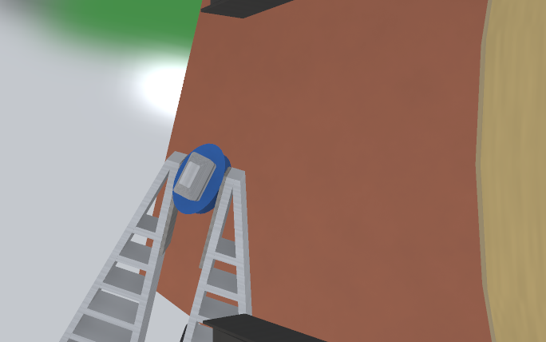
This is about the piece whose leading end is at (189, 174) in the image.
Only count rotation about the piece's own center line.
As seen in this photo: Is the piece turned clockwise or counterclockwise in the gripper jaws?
Clockwise
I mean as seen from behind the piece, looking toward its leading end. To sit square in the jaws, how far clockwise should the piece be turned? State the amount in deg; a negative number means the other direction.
10.3
